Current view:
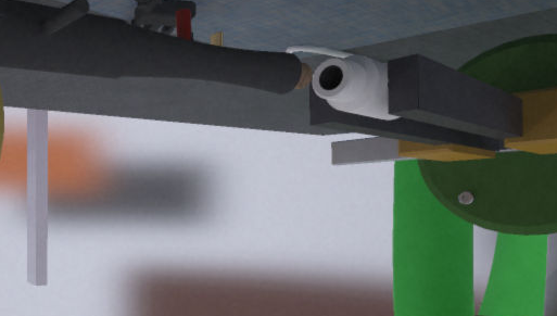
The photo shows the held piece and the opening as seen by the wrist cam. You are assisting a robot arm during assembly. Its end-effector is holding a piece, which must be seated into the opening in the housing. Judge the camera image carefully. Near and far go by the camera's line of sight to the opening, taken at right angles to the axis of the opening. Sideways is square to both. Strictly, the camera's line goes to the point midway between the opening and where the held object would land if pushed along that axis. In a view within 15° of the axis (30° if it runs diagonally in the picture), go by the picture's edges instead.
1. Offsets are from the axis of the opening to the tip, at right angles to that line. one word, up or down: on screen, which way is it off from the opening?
down
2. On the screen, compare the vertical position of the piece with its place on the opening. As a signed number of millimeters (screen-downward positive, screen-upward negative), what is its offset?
+1.0 mm
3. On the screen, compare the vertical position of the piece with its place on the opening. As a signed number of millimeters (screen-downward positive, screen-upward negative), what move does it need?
-1.0 mm
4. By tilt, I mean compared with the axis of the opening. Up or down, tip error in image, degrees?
Up 4°
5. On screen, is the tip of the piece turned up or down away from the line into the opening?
up
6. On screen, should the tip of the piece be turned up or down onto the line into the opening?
down
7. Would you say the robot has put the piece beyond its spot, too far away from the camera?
No
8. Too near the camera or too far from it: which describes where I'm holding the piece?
Too near the camera.
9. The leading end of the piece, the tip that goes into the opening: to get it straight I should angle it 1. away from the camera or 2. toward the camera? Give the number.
1
